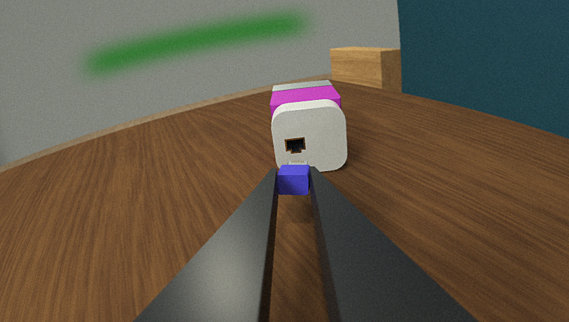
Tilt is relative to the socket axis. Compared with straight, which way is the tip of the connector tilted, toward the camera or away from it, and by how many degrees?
Away from the camera, 8°

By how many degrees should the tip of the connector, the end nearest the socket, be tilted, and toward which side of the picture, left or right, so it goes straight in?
6° to the left

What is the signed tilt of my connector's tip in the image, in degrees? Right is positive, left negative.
6°
